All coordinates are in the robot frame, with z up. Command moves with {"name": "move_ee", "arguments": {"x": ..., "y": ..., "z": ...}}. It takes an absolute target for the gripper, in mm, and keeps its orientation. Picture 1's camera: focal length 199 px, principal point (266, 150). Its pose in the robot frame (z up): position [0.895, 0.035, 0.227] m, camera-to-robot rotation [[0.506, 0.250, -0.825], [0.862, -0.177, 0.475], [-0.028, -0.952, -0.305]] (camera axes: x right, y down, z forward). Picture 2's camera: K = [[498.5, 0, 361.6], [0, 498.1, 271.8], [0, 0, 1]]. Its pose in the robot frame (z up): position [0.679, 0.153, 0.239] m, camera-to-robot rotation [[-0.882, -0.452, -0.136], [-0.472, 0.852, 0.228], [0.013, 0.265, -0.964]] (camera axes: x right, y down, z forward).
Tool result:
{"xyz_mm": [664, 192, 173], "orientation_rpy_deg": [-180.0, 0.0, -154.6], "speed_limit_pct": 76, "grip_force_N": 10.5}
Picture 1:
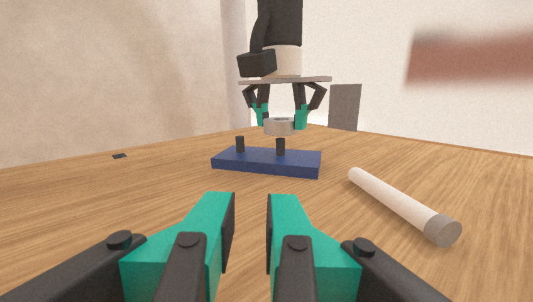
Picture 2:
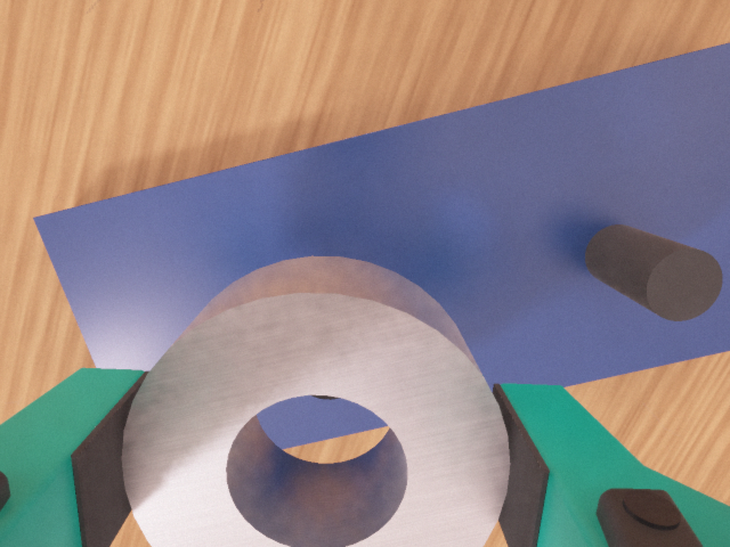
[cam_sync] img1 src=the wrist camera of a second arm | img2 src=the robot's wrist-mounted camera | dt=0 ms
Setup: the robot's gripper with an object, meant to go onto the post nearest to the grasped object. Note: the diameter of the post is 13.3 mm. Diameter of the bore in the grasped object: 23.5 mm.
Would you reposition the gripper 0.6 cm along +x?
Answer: {"name": "move_ee", "arguments": {"x": 670, "y": 192, "z": 173}}
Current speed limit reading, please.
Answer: 76%
